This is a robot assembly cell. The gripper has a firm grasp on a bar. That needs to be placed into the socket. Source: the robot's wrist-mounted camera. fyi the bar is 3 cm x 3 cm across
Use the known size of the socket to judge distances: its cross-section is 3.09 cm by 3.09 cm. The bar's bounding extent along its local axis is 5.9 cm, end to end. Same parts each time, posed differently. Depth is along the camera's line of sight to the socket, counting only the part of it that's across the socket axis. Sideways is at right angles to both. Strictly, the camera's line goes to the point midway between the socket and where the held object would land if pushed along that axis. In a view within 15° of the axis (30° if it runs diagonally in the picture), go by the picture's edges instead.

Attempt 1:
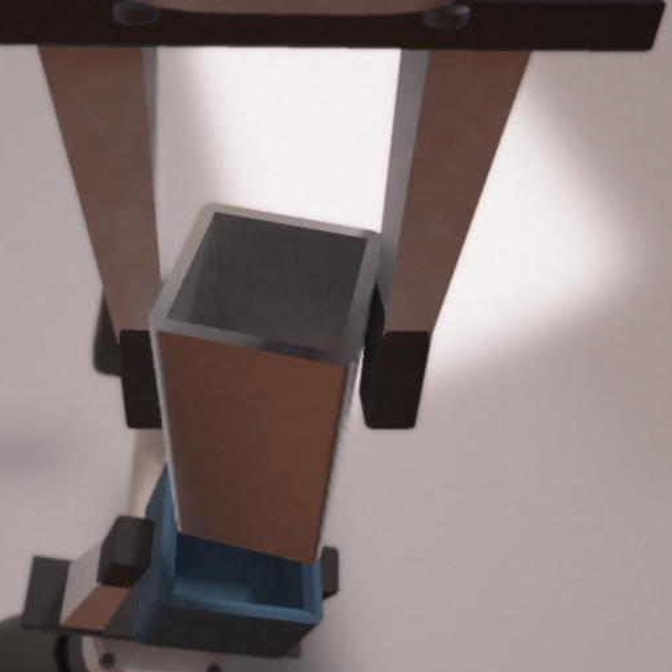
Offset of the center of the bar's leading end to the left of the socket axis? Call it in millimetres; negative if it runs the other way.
3
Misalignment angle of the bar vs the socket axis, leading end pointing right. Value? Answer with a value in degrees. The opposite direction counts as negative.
16
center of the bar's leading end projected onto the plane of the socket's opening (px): (230, 534)

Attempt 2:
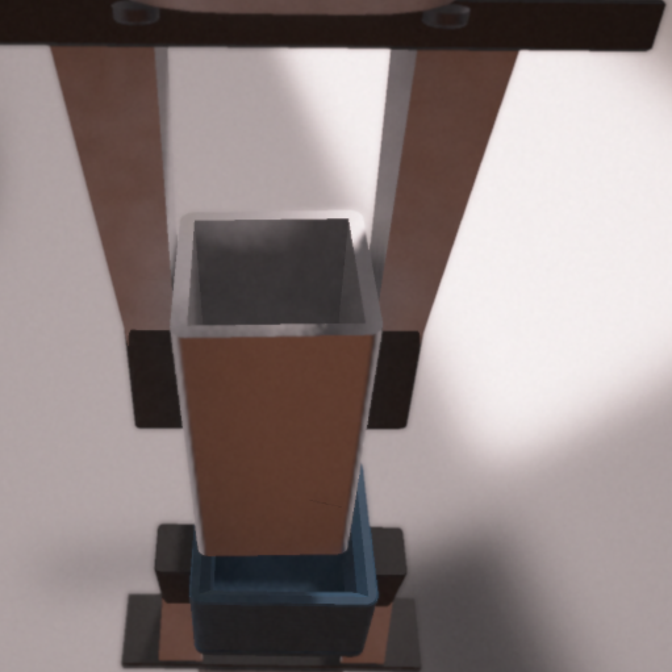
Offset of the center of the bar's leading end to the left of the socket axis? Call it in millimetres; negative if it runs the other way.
3
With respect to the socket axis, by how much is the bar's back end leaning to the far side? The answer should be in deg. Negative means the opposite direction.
-2
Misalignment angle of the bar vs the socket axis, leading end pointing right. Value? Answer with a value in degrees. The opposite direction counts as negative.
1
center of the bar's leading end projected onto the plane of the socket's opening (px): (269, 523)

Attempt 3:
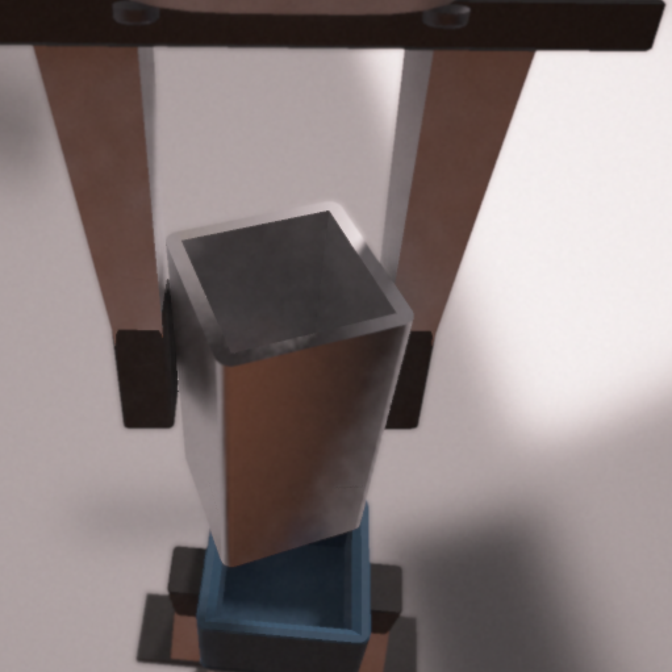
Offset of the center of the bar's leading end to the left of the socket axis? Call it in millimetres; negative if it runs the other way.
5
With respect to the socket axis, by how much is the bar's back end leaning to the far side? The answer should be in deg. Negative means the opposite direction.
-1
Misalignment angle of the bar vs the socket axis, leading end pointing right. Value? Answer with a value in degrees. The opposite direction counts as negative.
0
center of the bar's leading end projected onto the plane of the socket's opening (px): (266, 550)

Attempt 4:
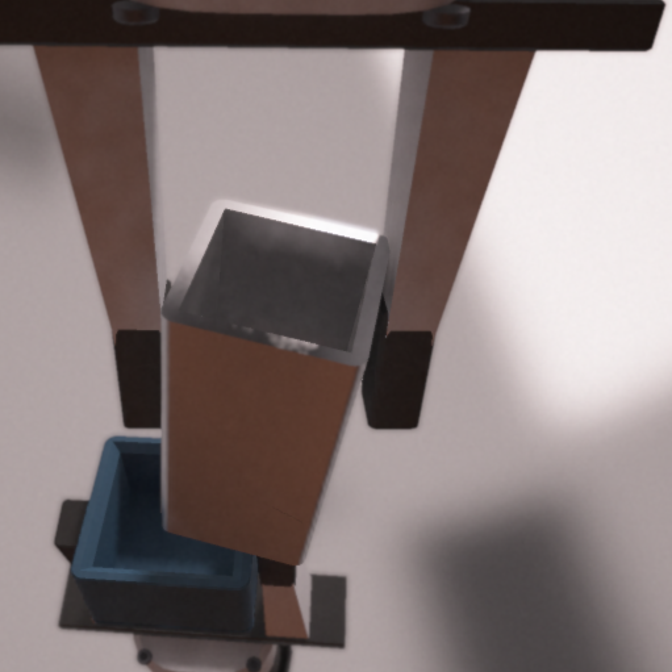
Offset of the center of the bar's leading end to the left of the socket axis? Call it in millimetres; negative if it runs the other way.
-17
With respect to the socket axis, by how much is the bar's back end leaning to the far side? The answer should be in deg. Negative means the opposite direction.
-2
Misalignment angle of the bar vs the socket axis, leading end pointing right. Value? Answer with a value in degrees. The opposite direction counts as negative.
-7
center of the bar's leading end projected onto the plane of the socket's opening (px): (250, 520)

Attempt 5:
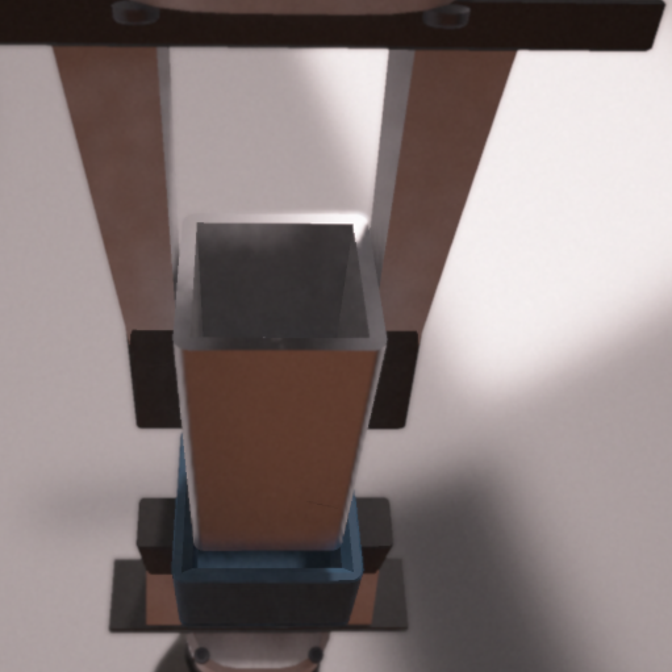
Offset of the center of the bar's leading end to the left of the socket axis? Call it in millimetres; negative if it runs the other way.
0
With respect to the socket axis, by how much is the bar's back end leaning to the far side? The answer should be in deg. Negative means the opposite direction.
0
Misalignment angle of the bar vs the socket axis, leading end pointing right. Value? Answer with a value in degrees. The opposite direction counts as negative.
0
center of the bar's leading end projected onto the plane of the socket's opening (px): (266, 498)

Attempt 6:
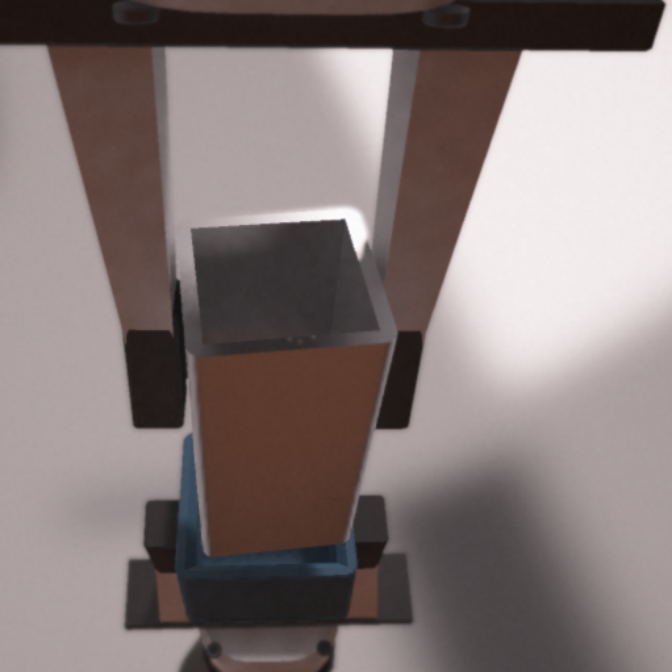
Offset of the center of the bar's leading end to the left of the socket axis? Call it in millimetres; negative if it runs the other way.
-1
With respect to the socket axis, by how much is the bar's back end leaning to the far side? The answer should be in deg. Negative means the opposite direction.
0
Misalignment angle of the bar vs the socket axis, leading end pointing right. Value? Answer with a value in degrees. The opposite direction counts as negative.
-2
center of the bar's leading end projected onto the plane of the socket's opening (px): (269, 514)

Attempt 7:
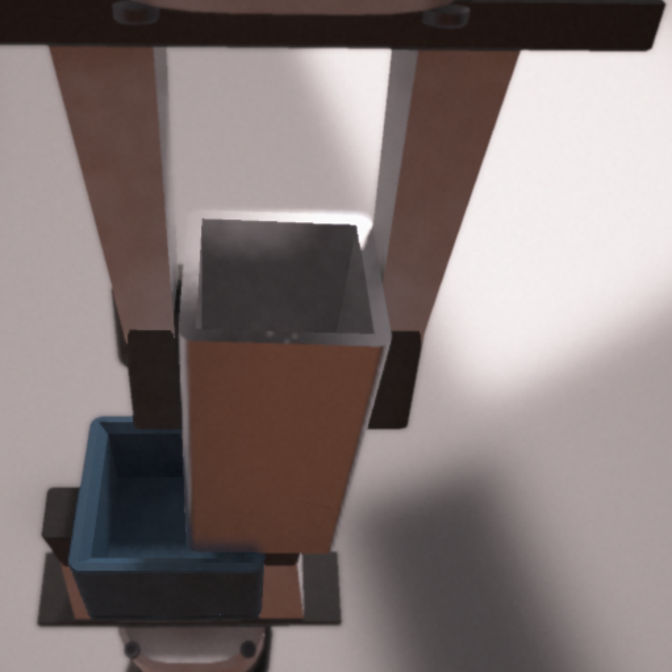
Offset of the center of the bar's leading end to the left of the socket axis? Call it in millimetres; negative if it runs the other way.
-19
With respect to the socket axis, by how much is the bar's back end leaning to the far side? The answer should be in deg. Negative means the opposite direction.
1
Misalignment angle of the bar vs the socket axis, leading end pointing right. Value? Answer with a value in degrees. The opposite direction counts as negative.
-2
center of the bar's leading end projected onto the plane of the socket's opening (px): (260, 491)
